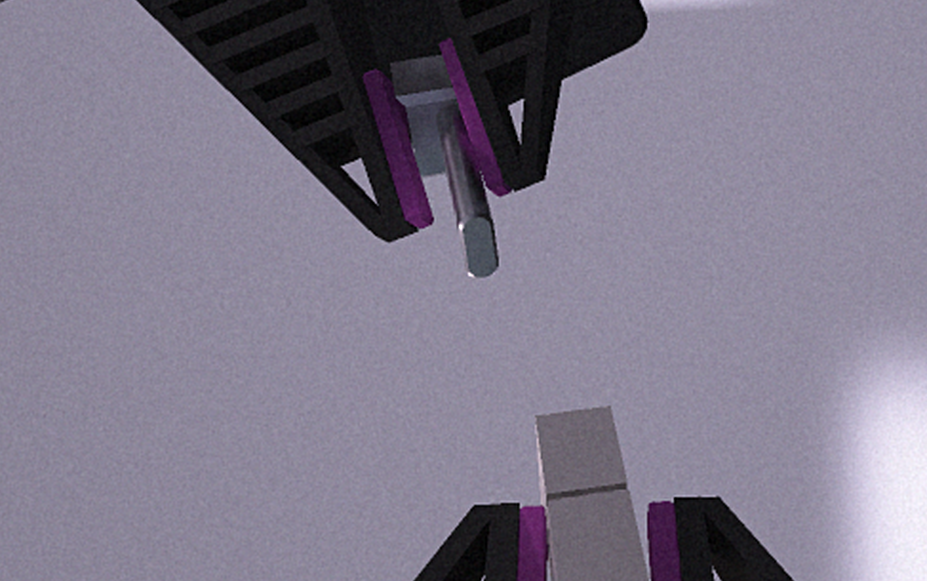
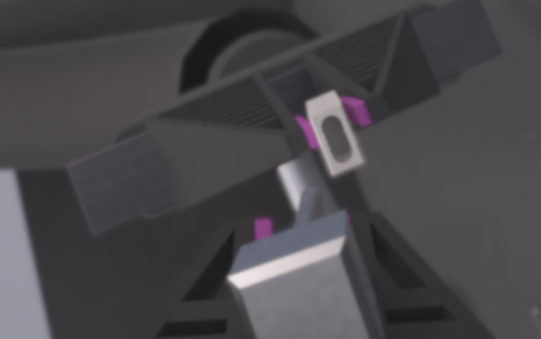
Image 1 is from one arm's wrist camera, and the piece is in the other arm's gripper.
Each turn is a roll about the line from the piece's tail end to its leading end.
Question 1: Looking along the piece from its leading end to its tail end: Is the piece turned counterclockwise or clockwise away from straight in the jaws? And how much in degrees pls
17.3 deg clockwise

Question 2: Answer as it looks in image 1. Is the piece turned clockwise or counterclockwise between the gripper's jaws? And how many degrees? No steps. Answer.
17.3 deg clockwise

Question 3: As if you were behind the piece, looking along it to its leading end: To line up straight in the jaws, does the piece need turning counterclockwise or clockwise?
clockwise
